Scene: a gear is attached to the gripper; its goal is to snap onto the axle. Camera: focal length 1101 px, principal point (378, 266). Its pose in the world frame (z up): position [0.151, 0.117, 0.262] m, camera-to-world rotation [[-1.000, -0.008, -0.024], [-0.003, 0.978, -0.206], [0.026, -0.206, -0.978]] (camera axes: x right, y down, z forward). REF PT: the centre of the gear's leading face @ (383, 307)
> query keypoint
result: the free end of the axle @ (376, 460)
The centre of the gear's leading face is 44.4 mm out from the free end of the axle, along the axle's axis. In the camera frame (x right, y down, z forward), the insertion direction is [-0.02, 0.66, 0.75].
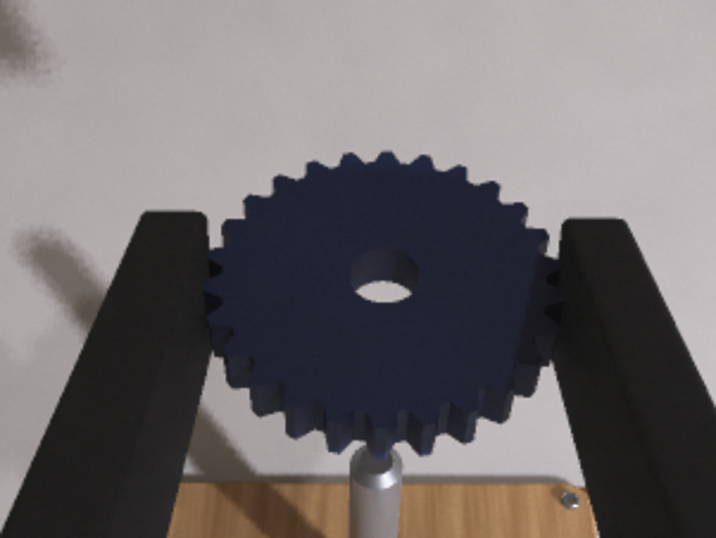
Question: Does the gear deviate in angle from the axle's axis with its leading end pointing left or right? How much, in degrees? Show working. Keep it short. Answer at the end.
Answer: Leading end at (383, 307)
10 mm back along its center line: (384, 264)
If it were straight, that would be at (384, 264)
The difference has a component of 0.2 px left
At about 6.88 px/mm, that's 0.2 / 6.88 = 0.0 mm
Its tail end leans asin(0.0 / 10) = 0° that way
Answer: 0°
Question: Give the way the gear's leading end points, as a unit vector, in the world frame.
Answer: [0.00, 0.48, -0.88]
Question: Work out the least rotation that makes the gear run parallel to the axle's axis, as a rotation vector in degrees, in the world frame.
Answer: [0, 0, 0]
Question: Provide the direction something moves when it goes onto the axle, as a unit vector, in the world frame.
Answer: [0.00, 0.49, -0.87]
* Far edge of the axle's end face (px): (377, 446)
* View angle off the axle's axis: 31°
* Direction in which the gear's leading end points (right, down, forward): [-0.02, 0.65, 0.76]
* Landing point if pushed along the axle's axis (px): (376, 460)
